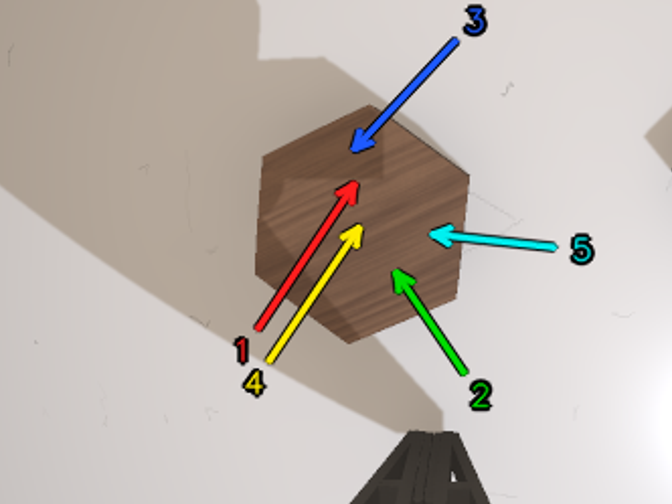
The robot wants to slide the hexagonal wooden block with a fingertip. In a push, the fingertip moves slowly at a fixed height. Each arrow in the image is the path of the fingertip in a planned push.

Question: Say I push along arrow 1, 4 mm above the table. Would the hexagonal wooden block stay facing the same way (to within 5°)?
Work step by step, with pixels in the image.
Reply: The push goes from (258, 328) to (354, 184).
In the image, it goes mostly up.
The center of mass is at (364, 223). Projected to the push's height, it's at (368, 220).
The push's line passes left of the center of mass.
Pushing up, left of the center of mass, turns it clockwise.
Answer: No.
